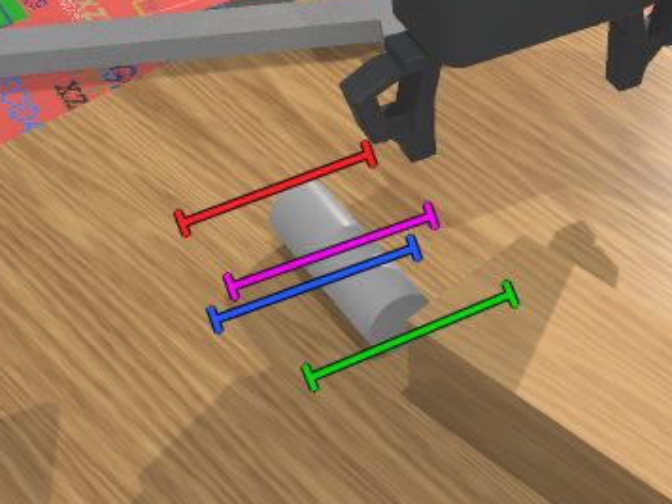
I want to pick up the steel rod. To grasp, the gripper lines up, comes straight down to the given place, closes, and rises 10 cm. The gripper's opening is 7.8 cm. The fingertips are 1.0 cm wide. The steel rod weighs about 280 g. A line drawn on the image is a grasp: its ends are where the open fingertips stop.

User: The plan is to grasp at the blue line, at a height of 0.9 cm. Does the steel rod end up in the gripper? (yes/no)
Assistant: yes
